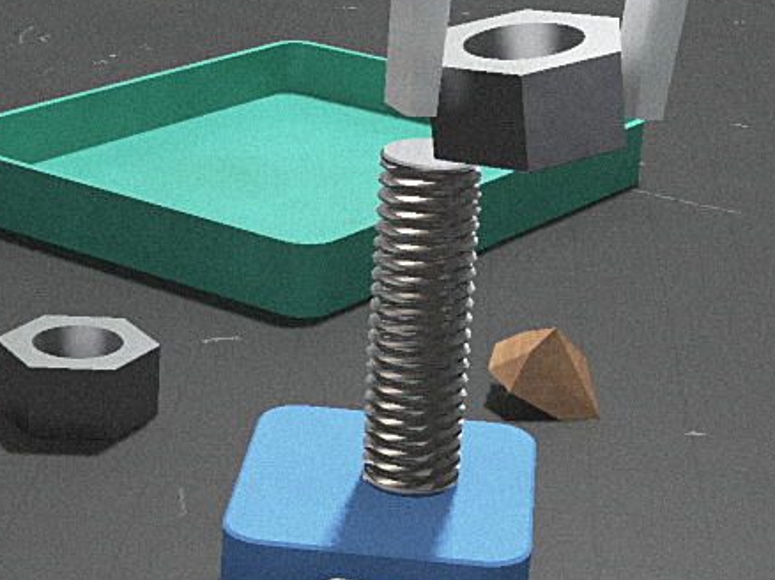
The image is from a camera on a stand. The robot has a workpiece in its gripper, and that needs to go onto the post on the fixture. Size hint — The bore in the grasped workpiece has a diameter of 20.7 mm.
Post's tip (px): [431, 152]
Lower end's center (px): [530, 135]
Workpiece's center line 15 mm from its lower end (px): [524, 52]

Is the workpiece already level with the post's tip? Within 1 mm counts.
No
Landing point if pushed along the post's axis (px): [524, 210]
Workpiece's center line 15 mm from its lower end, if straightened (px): [537, 50]

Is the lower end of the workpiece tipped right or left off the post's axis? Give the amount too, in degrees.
Right, 9°

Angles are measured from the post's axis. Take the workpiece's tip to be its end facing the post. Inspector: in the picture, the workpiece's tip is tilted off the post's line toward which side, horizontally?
Right

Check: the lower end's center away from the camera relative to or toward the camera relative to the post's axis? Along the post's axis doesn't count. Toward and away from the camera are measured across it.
Toward

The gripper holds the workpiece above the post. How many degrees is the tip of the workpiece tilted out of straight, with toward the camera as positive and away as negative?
-4°
